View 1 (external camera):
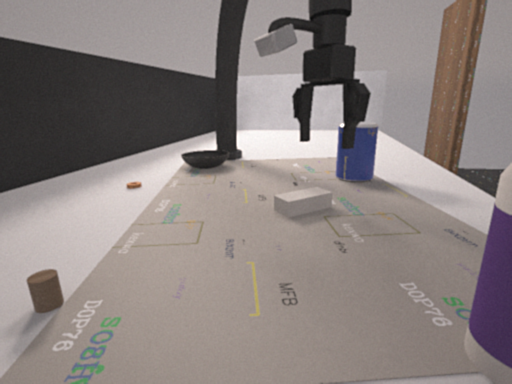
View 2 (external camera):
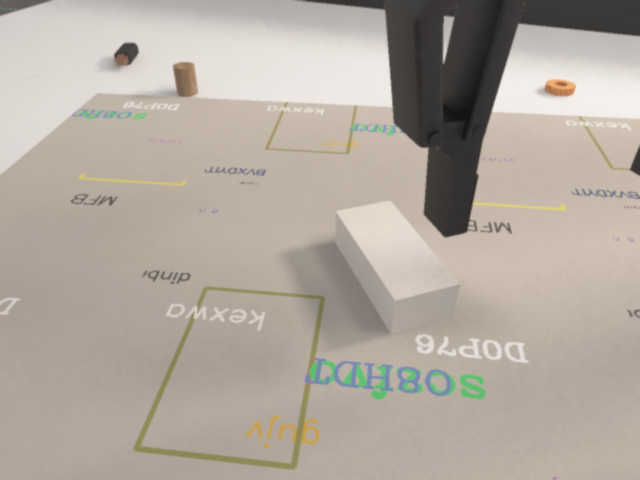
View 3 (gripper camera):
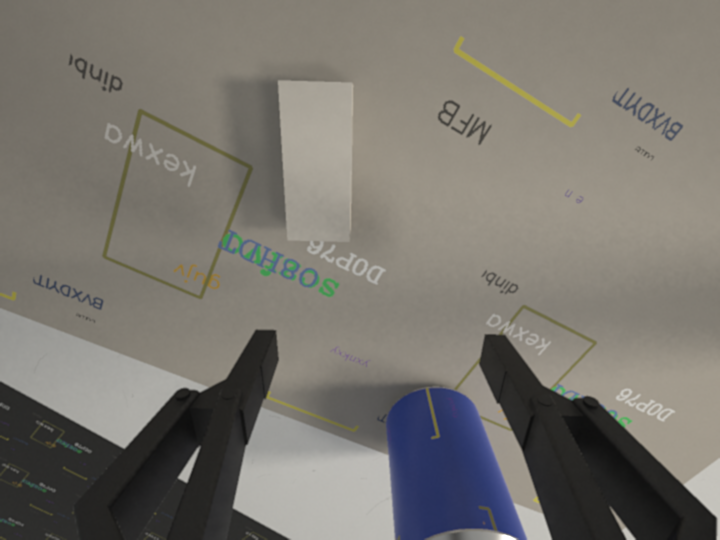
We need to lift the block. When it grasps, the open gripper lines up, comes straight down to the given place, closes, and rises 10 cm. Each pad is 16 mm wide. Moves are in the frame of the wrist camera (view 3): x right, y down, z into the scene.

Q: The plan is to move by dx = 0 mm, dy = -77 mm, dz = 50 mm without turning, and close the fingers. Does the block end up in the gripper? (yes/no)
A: no

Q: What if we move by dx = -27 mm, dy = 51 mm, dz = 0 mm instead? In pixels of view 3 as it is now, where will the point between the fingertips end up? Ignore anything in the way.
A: (318, 463)

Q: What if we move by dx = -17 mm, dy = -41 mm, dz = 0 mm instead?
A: (340, 253)

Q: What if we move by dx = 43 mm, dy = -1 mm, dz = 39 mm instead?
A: (453, 330)

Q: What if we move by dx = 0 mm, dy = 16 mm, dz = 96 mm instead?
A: (372, 341)

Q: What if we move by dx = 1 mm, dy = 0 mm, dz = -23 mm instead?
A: (386, 360)

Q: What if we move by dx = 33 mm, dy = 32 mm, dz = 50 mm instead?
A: (431, 384)

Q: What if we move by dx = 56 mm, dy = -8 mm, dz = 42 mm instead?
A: (475, 316)

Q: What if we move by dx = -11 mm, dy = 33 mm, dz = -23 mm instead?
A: (353, 449)
